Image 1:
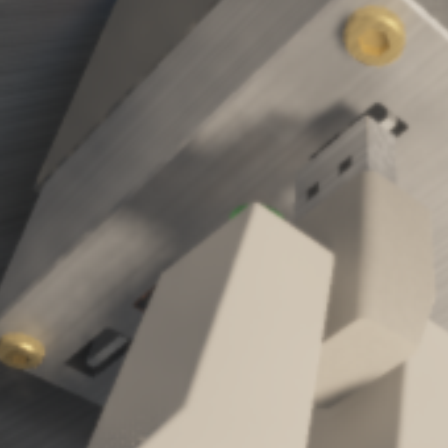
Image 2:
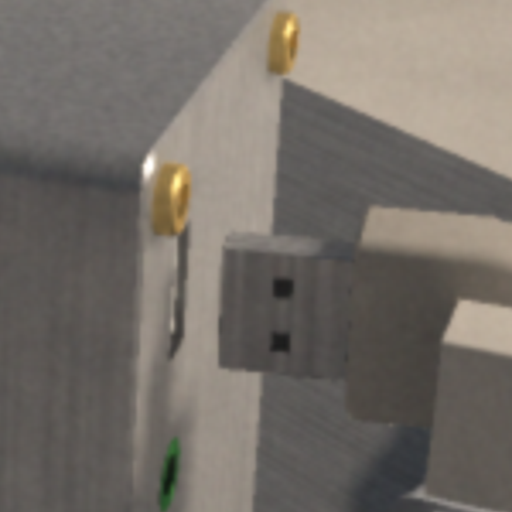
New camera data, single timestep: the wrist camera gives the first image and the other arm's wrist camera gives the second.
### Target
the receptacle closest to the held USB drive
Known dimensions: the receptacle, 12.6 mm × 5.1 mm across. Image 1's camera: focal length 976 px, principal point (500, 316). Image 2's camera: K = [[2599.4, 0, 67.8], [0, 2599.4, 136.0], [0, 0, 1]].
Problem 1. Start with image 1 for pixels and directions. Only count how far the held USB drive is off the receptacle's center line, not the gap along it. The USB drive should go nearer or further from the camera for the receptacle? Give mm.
Further, 2 mm.

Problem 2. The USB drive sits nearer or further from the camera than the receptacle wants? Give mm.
Nearer, 2 mm.

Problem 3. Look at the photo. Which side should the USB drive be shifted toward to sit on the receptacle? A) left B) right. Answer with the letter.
B

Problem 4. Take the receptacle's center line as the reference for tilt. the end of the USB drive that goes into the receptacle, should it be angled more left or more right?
right
